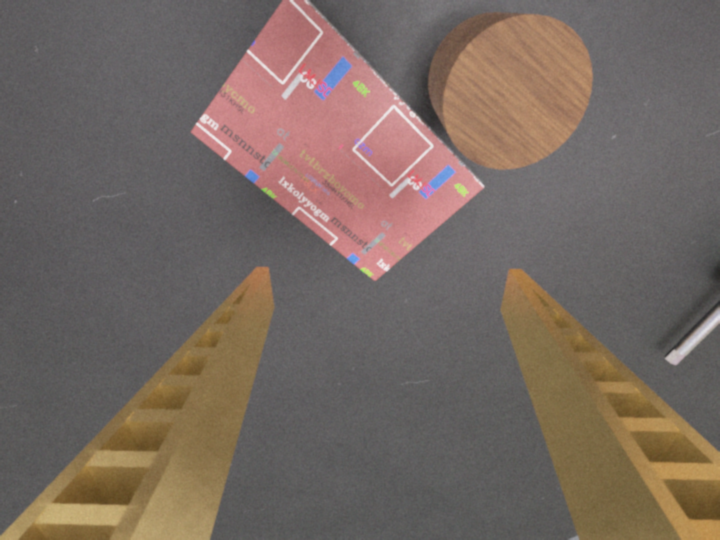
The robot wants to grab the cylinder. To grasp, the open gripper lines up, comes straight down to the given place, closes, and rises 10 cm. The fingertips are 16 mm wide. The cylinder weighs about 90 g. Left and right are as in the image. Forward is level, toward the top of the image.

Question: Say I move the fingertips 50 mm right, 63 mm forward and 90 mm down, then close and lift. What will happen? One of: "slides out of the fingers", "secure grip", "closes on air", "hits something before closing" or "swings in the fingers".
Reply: secure grip

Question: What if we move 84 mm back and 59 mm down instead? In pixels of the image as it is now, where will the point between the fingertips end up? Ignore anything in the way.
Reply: (379, 351)

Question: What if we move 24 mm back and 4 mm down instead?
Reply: (384, 336)

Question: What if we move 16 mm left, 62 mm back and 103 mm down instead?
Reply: (353, 275)

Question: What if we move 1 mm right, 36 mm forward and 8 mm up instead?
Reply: (394, 194)

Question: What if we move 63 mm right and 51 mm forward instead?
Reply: (635, 133)

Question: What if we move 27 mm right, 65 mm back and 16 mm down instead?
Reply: (443, 390)

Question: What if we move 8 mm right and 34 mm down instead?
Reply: (404, 240)

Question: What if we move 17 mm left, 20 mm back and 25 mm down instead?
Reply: (343, 293)
